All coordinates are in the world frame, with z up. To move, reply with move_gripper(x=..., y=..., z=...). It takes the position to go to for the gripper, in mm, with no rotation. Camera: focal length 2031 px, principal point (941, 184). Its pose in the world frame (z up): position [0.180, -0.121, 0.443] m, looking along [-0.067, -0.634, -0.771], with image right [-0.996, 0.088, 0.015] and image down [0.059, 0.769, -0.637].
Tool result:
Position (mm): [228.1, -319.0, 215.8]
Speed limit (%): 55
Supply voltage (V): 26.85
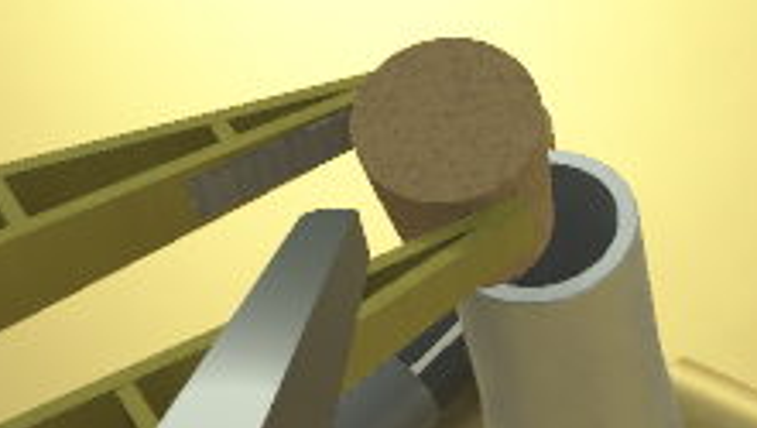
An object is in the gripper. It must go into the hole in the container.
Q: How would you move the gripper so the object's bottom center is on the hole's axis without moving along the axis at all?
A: move_gripper(x=220.5, y=-326.6, z=215.8)

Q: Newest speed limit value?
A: 55%
